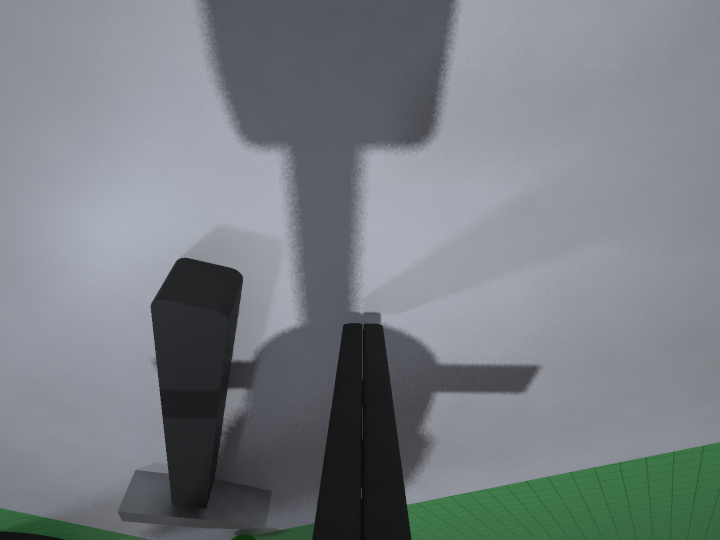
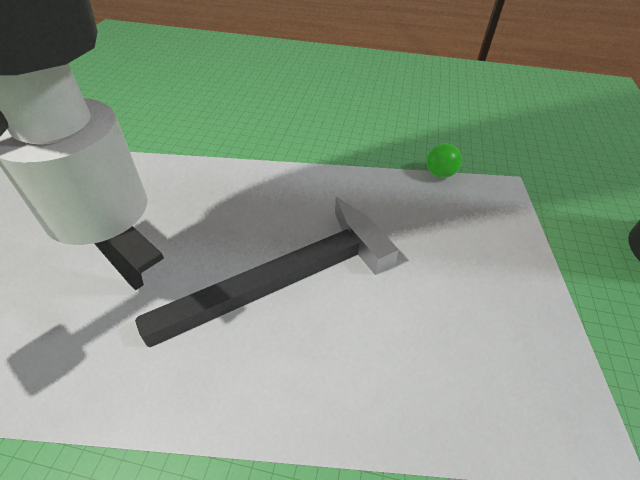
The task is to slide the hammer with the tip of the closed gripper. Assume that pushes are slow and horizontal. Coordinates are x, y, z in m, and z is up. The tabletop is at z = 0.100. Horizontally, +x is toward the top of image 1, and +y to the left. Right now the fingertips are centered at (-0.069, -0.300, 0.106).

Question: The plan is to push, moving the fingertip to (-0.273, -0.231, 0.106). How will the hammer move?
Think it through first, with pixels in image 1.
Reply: The push goes from (362, 329) to (262, 509).
In image 1, it goes mostly down.
The center of mass is at (188, 494). Projected to the push's height, it's at (191, 485).
The push's line passes right of the center of mass.
Pushing down, right of the center of mass, turns it clockwise.
Answer: It slides, and turns clockwise by about 25° (seen from above).

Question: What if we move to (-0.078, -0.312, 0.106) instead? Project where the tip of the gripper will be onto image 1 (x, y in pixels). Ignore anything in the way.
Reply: (399, 346)
